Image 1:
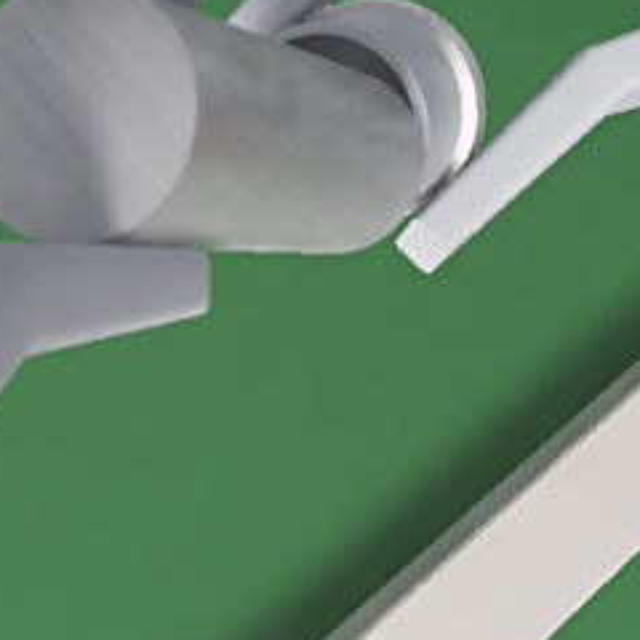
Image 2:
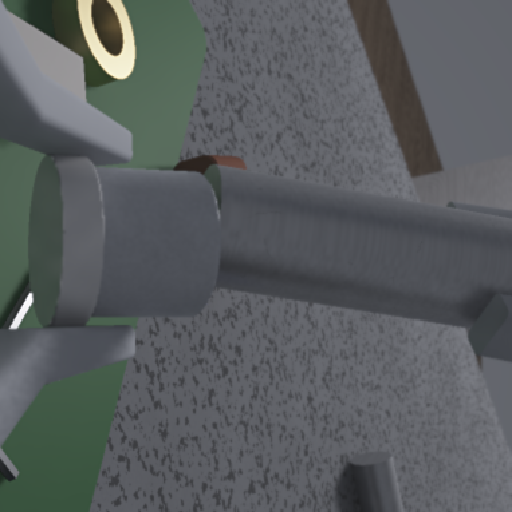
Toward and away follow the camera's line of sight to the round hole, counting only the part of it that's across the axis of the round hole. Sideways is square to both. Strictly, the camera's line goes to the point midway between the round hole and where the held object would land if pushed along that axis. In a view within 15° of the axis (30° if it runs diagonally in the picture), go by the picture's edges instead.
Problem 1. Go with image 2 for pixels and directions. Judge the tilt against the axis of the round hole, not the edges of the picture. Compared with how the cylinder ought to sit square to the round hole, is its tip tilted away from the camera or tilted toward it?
Away from the camera
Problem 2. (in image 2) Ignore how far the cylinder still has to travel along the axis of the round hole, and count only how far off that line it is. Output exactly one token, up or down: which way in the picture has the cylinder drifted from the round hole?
up
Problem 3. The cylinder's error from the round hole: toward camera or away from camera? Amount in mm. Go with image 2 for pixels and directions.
Away from camera, 1 mm.
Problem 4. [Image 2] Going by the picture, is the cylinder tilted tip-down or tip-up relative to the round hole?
tip-up
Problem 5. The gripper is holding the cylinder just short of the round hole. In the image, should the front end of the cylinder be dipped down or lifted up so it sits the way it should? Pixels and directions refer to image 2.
down
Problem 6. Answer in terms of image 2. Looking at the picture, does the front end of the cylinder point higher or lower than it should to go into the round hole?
higher
